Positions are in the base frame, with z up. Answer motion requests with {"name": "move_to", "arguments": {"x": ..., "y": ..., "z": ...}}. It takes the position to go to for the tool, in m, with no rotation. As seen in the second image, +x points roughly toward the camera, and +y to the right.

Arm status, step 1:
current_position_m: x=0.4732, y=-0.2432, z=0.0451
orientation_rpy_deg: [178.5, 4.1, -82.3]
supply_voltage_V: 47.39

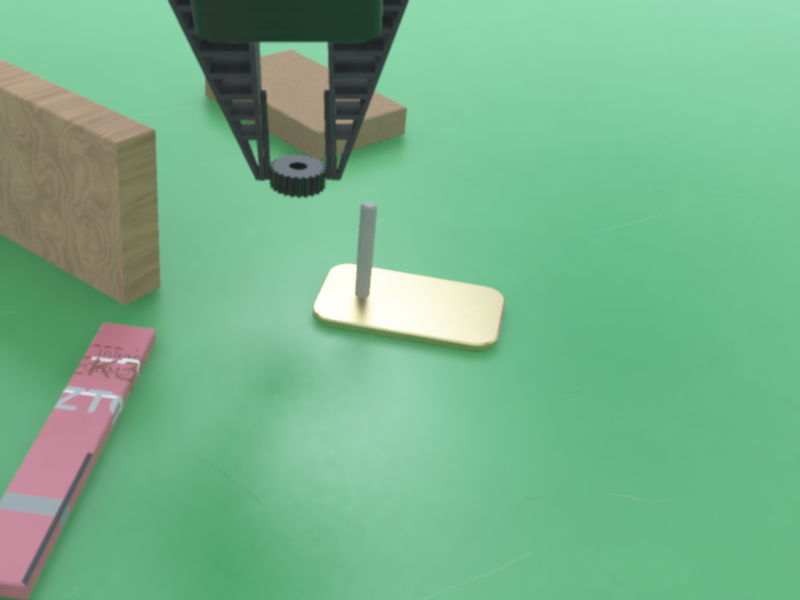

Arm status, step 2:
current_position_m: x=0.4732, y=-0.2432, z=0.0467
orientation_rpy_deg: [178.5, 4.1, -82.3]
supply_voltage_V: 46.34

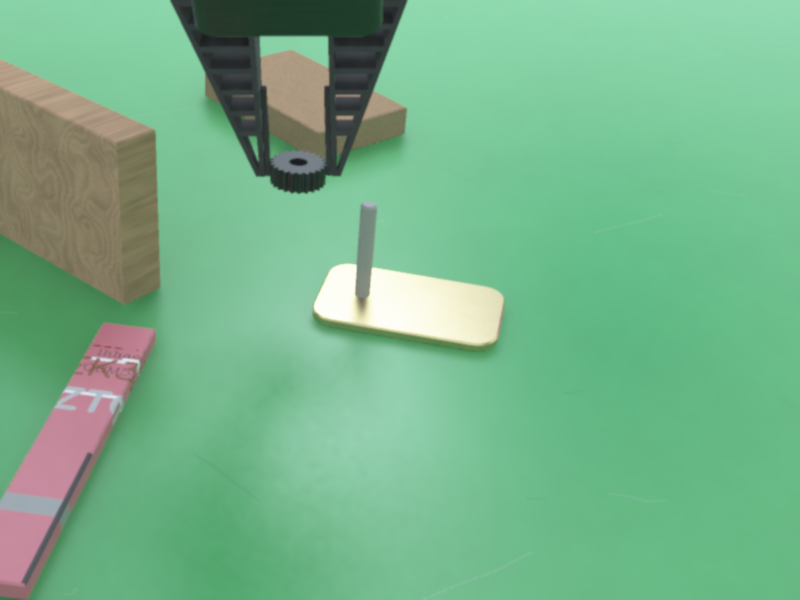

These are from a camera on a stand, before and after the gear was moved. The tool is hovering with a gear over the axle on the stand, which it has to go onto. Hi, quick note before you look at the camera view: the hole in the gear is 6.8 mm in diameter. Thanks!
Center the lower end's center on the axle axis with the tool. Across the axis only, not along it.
{"name": "move_to", "arguments": {"x": 0.4800, "y": -0.2161, "z": 0.0467}}

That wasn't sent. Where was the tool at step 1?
x=0.4732, y=-0.2432, z=0.0451

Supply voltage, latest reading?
46.34 V
